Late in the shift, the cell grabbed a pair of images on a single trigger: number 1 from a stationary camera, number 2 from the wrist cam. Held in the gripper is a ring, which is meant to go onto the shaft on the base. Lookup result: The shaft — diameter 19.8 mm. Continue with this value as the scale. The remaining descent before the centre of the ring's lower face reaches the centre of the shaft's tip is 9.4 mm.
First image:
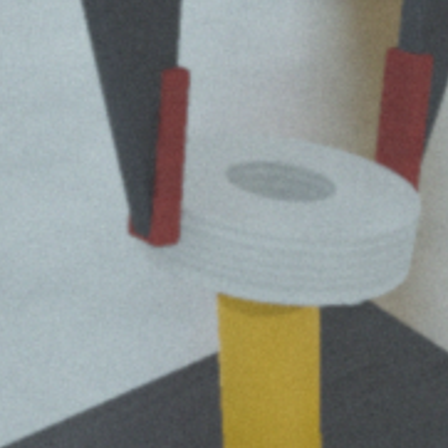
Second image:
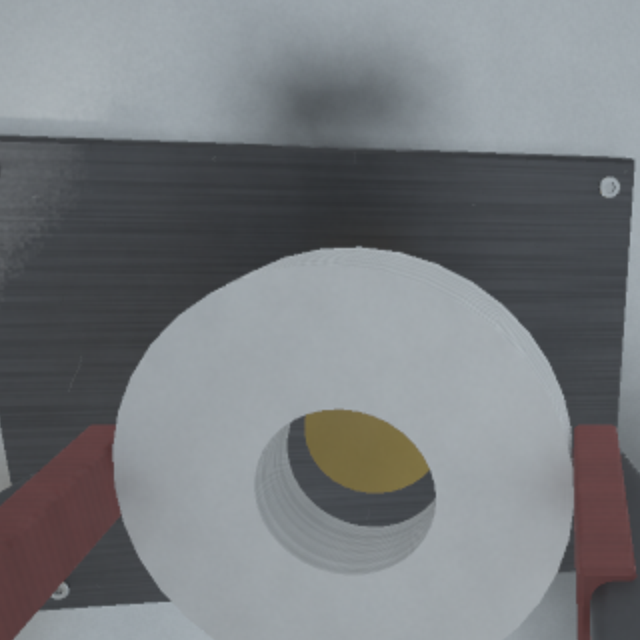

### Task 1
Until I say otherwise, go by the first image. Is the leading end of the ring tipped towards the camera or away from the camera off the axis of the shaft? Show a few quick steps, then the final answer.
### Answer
Leading end at [271, 244]
10 mm back along its center line: [279, 196]
If it were straight, that would be at [270, 198]
The difference has a component of 3.4 px away from the camera
At about 2.53 px/mm, that's 3.4 / 2.53 = 1.3 mm
Its tail end leans asin(1.3 / 10) = 7° that way, so its leading end points towards the camera
Final answer: towards

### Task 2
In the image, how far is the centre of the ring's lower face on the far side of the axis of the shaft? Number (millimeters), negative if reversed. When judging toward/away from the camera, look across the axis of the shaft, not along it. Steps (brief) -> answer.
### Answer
The first image: leading end at [271, 244], shaft at [267, 289]
The second image: leading end at [368, 454], shaft at [377, 428]
Let g be the gap along the axis, d the offset away from the first image's camera, and s the offset to the right in the first image
s ≈ 1.0 mm
In the first image it looks 8.5 mm out along the axis: 0.84 g + 0.53 d = 8.5
In the second image it looks -1.4 mm across the axis (right is positive): -0.62 d - 0.79 s = -1.4
Solving: g = 9.5 mm, d = 1.0 mm
Final answer: +1.0

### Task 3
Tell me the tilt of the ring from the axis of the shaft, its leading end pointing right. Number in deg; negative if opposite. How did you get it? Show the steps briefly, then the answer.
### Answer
Leading end at [271, 244]
10 mm back along its center line: [279, 196]
If it were straight, that would be at [270, 198]
The difference has a component of 9.1 px right
At about 5.34 px/mm, that's 9.1 / 5.34 = 1.7 mm
Its tail end leans asin(1.7 / 10) = 10° that way, so its leading end points left
Final answer: -10
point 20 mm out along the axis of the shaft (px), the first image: [264, 198]
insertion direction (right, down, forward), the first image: [-0.04, 0.87, 0.48]
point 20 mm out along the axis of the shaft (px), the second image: [381, 483]
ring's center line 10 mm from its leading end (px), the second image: [351, 484]
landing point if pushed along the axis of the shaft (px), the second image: [367, 430]
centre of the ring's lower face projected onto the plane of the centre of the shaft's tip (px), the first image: [272, 286]

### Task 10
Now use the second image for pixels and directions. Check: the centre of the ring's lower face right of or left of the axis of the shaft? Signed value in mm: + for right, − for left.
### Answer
-1.4

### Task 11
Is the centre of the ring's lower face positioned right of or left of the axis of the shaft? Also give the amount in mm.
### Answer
left, 1.4 mm
